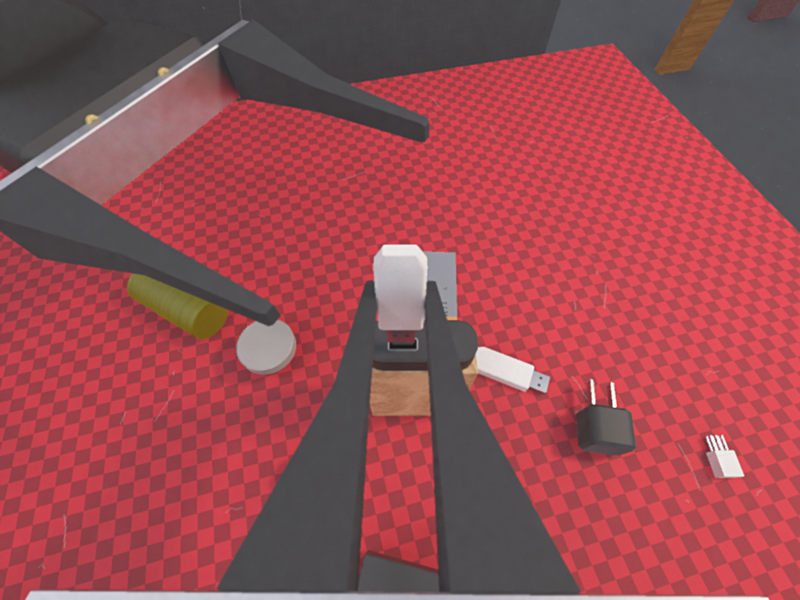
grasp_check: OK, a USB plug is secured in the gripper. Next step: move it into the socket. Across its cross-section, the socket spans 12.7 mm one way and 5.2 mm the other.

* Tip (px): (401, 338)
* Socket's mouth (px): (402, 344)
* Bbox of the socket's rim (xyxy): [388, 339, 417, 349]
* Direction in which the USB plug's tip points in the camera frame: [0.01, 0.61, 0.80]
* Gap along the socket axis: 0.84 cm
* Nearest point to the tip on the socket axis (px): (403, 336)
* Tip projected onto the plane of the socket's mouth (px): (400, 345)
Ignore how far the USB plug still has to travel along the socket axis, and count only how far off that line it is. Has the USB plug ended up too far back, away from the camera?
No
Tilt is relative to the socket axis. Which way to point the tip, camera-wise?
Away from the camera.
